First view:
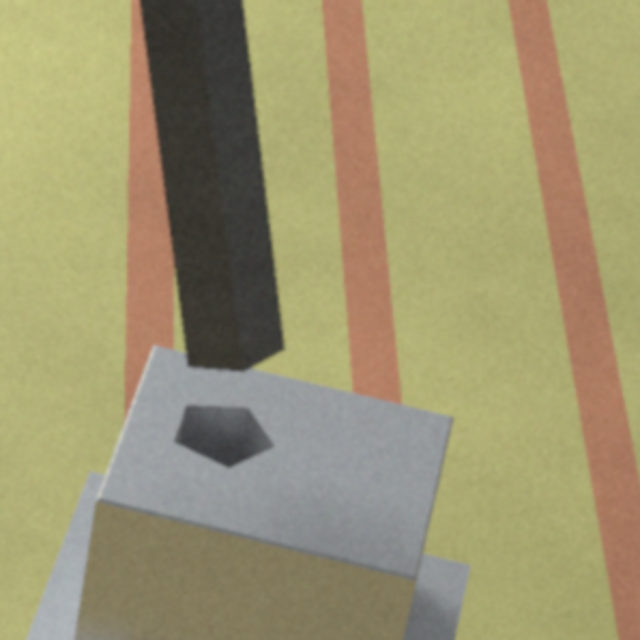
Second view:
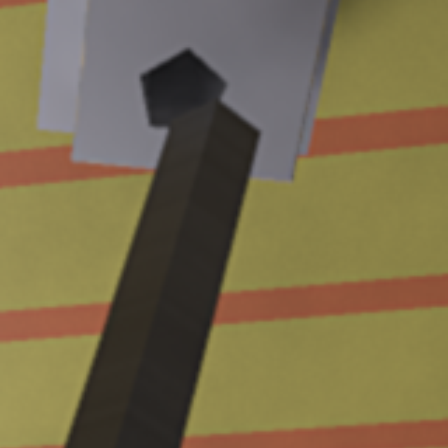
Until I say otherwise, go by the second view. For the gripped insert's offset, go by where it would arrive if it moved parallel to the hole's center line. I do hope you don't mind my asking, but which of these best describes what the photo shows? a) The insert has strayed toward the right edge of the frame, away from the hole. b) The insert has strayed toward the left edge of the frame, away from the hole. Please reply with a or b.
a
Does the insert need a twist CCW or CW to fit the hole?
It needs a 4° twist CW.
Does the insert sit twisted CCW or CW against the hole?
It sits twisted 4° CCW.
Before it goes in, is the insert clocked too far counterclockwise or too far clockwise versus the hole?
counterclockwise
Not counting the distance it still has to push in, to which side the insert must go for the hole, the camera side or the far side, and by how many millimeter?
To the camera side, 1.2 mm.
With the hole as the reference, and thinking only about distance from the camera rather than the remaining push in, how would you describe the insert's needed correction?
Closer to the camera
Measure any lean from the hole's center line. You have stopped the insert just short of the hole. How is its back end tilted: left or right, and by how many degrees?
Left, 14°
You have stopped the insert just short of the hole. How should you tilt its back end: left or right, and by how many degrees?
Right, 14°
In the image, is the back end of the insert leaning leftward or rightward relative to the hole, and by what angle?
Leftward, 14°
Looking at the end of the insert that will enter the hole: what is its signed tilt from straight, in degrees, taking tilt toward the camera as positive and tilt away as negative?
14°
